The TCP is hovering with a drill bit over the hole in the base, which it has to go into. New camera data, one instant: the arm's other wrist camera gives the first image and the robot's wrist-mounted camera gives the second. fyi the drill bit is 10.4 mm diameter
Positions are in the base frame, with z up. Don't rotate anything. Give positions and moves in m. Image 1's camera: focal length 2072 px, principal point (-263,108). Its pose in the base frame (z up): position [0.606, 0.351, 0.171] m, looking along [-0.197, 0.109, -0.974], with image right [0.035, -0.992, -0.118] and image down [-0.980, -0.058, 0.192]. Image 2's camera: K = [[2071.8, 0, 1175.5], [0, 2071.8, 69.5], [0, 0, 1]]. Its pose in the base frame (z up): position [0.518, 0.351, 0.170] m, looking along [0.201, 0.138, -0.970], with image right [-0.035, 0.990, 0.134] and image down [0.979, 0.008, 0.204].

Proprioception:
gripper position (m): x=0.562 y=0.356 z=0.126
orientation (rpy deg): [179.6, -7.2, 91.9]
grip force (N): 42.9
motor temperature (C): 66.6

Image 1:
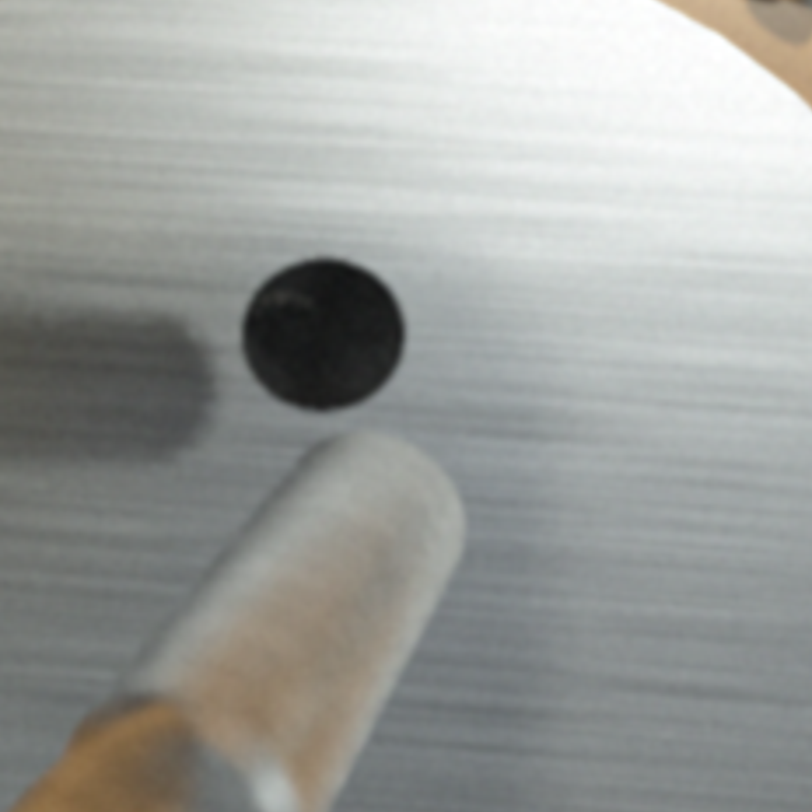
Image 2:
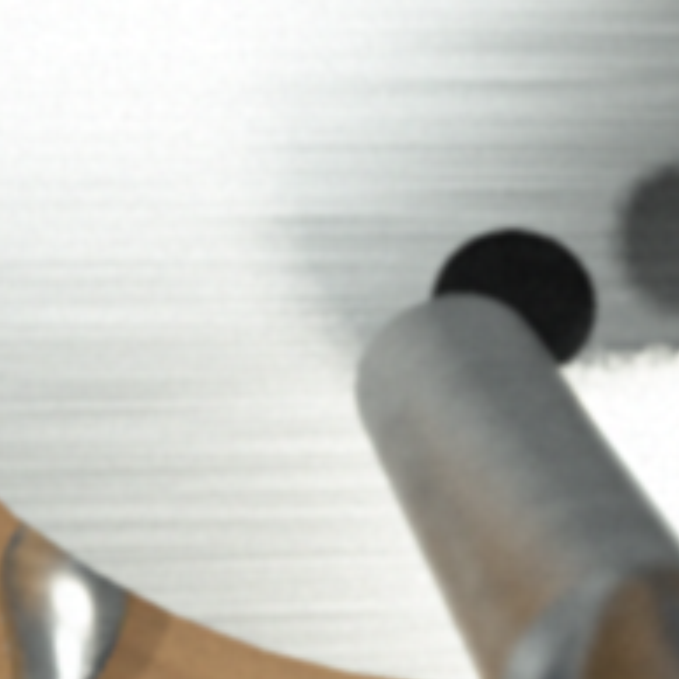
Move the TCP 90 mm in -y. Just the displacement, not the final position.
x=0.000 y=-0.090 z=0.000
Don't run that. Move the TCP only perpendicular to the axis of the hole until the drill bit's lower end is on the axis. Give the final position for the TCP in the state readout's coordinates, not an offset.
x=0.565 y=0.356 z=0.126
